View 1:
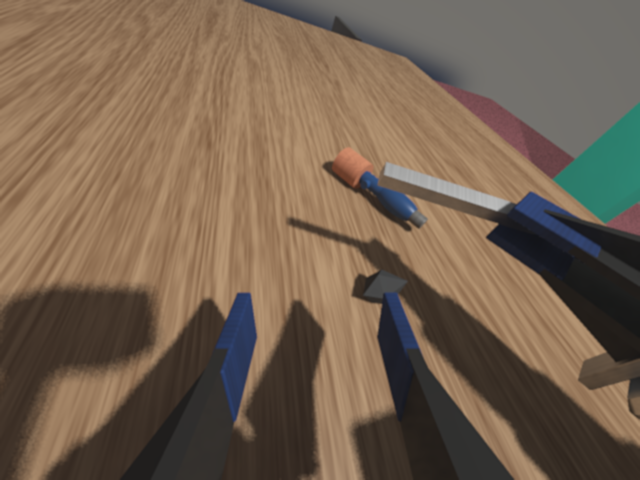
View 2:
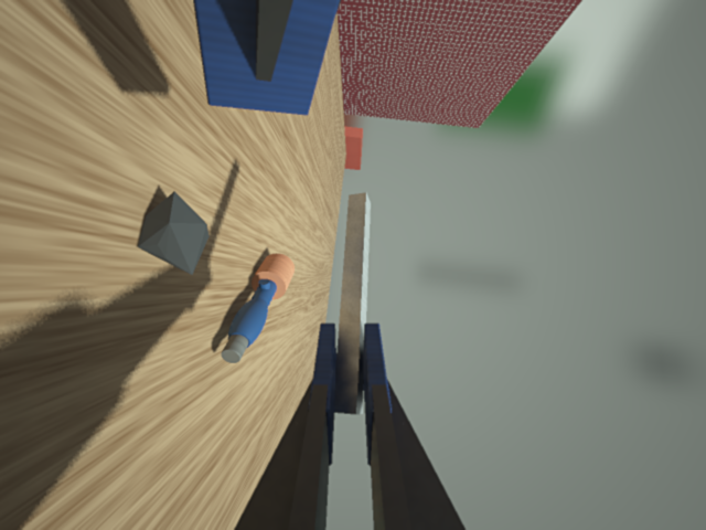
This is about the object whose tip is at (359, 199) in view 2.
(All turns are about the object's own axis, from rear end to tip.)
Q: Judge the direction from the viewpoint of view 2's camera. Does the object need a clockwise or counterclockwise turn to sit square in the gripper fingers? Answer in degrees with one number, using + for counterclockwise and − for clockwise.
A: -16.8
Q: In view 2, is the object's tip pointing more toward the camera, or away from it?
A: away
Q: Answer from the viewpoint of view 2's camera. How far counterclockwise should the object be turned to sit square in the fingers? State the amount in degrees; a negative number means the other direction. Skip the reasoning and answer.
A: -16.8
